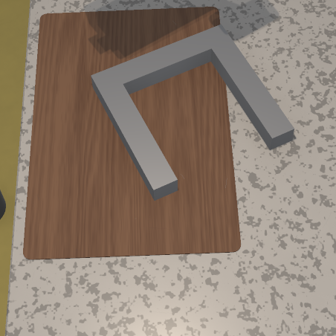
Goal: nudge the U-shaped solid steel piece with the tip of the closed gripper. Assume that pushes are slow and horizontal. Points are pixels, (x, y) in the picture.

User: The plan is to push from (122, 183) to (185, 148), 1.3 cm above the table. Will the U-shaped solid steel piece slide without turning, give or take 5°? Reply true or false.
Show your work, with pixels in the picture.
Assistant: In the picture, it goes mostly right.
The center of mass is at (182, 96).
The push's line passes below the center of mass.
Pushing right, below the center of mass, turns it counterclockwise.
Answer: false
